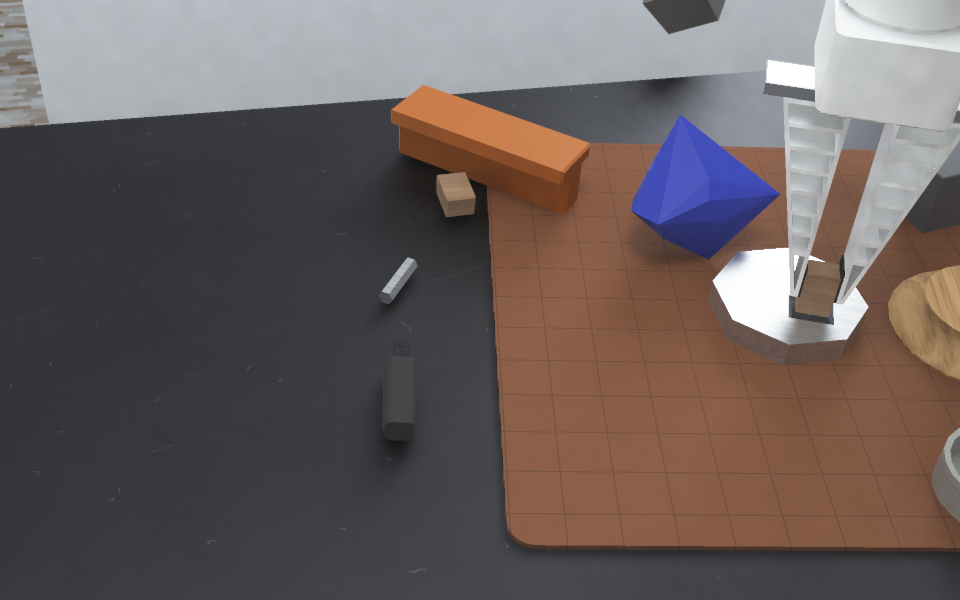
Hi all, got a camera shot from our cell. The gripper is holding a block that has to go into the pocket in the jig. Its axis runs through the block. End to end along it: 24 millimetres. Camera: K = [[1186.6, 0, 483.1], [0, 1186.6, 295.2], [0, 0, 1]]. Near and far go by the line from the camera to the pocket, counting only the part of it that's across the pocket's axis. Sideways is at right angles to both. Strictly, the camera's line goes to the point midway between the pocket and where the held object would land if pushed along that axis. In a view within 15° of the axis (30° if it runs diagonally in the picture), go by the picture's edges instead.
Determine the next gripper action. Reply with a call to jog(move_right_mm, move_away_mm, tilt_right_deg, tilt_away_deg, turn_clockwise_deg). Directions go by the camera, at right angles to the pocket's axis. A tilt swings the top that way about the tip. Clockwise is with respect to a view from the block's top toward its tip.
jog(0.0, 0.0, 0, 0, 0)
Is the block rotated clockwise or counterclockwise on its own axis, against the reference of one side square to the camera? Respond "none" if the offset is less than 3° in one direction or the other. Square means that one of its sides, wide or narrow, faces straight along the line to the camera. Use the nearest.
Counterclockwise
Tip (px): (811, 307)
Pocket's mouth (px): (811, 309)
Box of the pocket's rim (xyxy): [792, 297, 830, 322]
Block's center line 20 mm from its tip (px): (821, 274)
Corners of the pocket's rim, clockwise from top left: (792, 297), (829, 304), (830, 322), (792, 315)
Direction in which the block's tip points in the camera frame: [-0.05, 0.76, 0.65]
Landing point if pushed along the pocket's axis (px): (811, 309)
